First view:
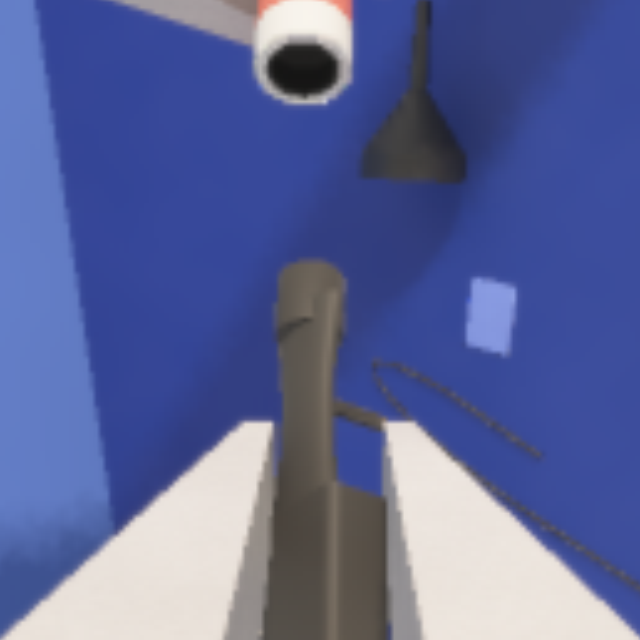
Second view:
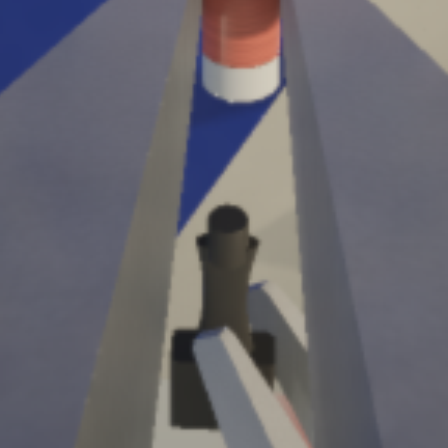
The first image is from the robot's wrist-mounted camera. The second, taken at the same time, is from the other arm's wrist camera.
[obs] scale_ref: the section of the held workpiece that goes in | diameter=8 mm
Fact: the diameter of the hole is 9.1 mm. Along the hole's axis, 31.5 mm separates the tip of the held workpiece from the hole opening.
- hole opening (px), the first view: x=303, y=70
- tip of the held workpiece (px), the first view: x=311, y=279
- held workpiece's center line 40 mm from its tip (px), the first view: x=301, y=595
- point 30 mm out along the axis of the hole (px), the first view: x=298, y=250
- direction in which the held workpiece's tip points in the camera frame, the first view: [0.02, -0.87, 0.50]
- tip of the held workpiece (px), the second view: x=228, y=218
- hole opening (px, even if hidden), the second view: x=240, y=81
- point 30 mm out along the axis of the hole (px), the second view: x=239, y=224
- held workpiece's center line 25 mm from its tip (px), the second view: x=224, y=319
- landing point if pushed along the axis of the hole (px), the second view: x=228, y=71
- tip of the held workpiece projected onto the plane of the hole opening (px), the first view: x=315, y=90

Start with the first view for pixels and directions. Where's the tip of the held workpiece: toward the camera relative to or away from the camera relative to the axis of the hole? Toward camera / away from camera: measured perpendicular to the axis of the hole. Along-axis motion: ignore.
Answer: away

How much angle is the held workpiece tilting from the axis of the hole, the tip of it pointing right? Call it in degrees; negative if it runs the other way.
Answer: 0.4

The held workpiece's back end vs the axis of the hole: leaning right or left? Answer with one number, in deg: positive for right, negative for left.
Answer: -0.4

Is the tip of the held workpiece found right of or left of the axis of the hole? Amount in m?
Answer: right, 0.0016 m

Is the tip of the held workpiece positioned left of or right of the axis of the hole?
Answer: right

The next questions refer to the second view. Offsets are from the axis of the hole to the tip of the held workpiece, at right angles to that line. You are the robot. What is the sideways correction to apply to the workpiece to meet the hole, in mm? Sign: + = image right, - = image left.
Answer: +2.0 mm

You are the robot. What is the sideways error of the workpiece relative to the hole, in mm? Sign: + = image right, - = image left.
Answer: -2.0 mm
